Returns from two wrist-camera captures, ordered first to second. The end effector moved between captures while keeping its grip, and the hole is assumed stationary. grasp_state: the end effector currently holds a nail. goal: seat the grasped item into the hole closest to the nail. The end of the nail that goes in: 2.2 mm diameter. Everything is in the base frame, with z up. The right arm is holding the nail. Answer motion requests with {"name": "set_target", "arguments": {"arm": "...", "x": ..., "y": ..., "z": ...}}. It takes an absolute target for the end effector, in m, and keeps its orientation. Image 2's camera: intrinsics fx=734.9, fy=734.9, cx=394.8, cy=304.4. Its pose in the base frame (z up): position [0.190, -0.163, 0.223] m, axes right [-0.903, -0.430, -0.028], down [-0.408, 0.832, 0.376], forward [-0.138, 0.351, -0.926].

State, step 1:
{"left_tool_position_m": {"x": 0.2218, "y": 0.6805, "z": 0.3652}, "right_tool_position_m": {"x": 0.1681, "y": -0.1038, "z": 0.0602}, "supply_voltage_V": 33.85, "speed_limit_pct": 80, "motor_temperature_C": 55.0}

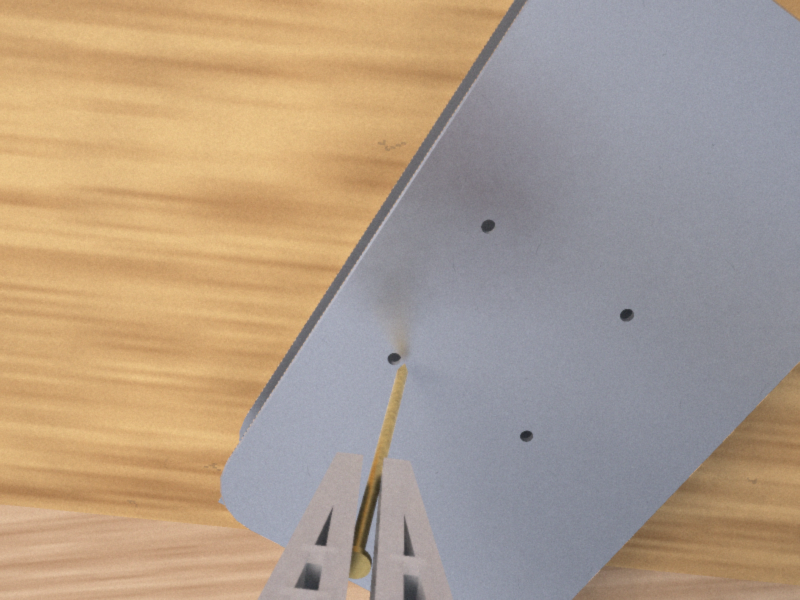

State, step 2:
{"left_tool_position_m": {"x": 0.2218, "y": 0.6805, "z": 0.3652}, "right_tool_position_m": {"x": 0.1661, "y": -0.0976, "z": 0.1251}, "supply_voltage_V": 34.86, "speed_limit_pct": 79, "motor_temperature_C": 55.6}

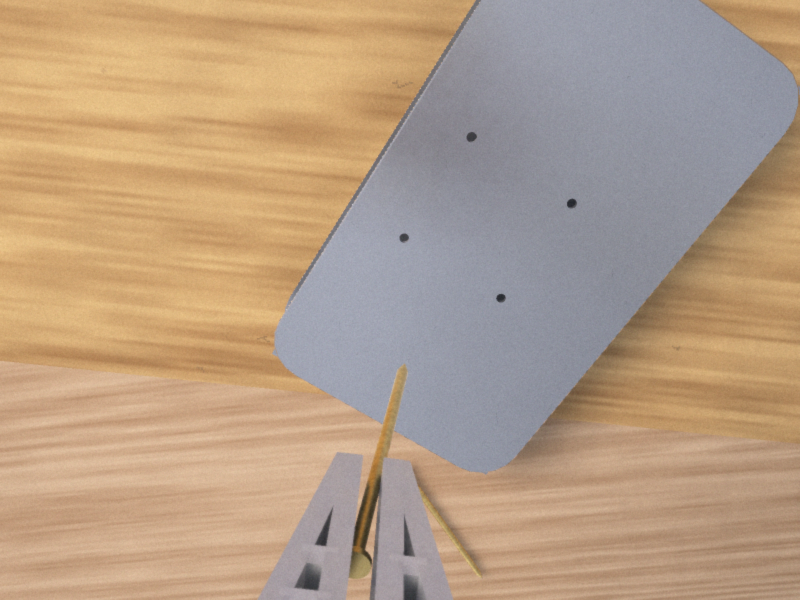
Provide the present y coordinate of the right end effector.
-0.0976
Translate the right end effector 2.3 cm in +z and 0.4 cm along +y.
{"name": "set_target", "arguments": {"arm": "right", "x": 0.1661, "y": -0.0936, "z": 0.1481}}
